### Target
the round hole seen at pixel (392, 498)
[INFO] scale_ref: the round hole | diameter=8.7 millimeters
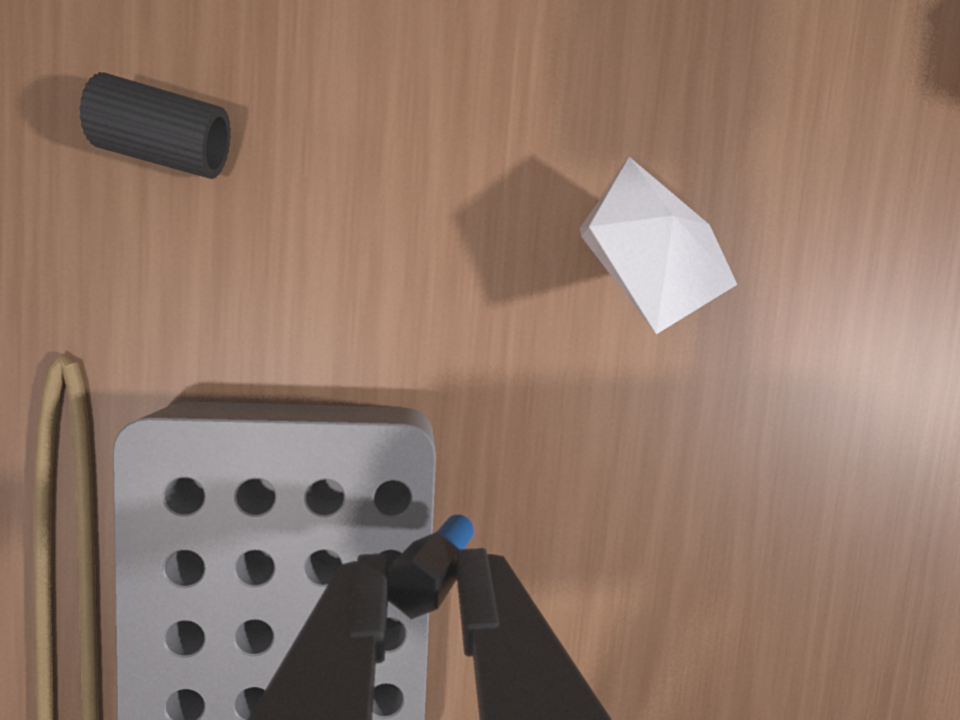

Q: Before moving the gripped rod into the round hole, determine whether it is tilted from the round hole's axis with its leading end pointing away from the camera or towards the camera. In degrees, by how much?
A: Away, 3 degrees

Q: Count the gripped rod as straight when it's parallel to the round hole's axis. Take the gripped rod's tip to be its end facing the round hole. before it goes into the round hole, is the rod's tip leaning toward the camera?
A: no

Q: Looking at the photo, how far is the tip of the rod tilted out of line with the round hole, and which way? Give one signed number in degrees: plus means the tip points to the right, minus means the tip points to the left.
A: 21°

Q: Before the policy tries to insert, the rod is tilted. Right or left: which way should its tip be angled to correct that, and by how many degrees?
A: Left, 21 degrees
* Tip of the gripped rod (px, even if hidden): (459, 528)

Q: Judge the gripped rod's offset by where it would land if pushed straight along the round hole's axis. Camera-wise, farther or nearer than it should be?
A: Farther

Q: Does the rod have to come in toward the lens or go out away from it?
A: in

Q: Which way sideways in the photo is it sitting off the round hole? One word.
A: right
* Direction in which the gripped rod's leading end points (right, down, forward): [0.25, -0.07, 0.97]
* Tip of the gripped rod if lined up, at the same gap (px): (391, 508)
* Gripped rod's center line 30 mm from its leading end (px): (411, 589)
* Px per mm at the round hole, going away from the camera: 4.1
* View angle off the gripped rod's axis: 26 degrees
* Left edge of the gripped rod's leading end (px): (447, 527)
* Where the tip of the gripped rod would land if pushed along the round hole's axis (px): (457, 517)
